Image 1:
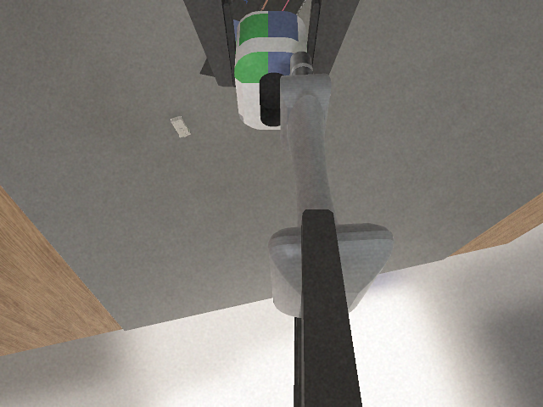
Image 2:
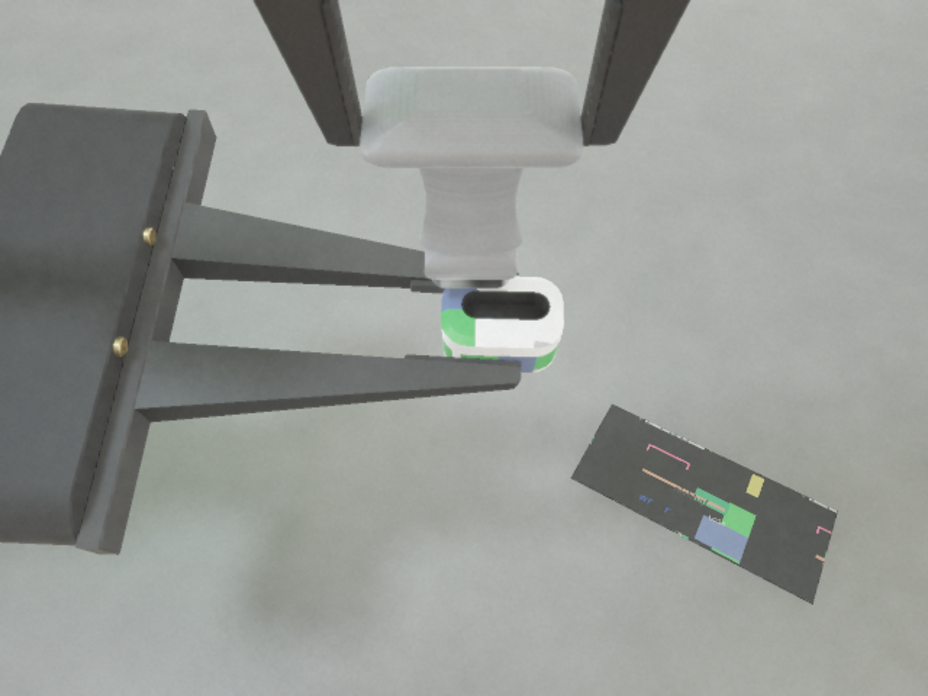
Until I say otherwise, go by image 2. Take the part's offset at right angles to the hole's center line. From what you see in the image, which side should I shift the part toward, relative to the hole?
The right
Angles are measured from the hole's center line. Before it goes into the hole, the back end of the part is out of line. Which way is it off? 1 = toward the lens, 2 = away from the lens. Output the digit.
2
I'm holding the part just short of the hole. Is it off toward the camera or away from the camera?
It's off away from the camera.
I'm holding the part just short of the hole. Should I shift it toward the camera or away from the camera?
I should shift it toward the camera.
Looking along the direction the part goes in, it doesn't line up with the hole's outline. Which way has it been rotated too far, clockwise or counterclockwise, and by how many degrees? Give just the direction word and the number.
counterclockwise 2
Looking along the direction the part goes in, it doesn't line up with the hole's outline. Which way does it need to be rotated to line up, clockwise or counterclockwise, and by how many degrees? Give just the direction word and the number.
clockwise 2
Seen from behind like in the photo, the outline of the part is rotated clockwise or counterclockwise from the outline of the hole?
counterclockwise
